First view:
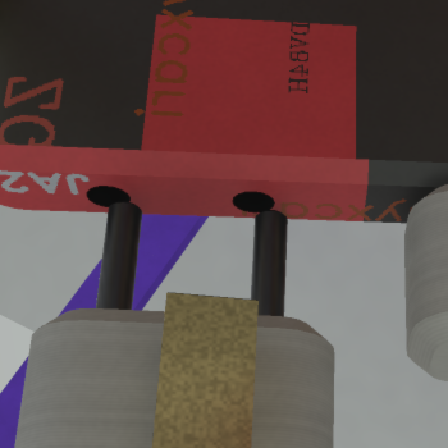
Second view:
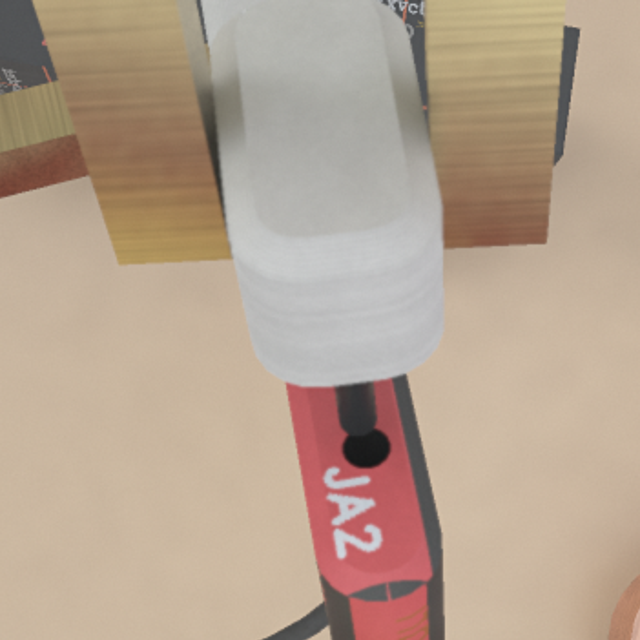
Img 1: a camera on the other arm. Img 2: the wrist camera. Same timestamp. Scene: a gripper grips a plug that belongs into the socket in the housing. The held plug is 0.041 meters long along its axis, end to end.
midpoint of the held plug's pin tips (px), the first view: (199, 211)
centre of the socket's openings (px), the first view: (181, 199)
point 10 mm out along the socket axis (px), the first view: (175, 266)
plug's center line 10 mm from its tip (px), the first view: (193, 279)
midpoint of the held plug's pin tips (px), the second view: (348, 354)
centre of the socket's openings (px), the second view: (352, 380)
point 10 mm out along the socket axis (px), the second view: (347, 330)
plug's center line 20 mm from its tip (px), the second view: (335, 247)
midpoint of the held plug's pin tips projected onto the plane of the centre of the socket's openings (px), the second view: (349, 363)
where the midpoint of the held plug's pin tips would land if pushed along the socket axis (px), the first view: (200, 200)
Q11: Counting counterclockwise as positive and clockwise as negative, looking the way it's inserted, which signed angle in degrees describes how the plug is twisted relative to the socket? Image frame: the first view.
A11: -2°
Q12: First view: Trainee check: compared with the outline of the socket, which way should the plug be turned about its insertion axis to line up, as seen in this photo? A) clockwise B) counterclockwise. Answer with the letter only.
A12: B
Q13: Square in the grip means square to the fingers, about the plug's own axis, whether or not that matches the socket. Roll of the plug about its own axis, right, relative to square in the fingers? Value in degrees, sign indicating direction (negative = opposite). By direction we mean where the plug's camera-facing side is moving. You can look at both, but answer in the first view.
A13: -6
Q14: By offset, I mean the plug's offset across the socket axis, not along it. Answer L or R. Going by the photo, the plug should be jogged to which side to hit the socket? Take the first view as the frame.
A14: L
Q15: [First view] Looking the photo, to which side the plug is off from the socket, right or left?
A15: Right
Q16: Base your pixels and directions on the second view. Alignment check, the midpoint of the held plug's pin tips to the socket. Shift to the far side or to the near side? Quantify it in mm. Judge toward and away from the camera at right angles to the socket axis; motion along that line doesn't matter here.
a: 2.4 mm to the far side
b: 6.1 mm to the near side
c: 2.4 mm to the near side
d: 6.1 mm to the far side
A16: c
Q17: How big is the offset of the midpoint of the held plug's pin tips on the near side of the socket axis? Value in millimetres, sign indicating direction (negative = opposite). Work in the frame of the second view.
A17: -2.4
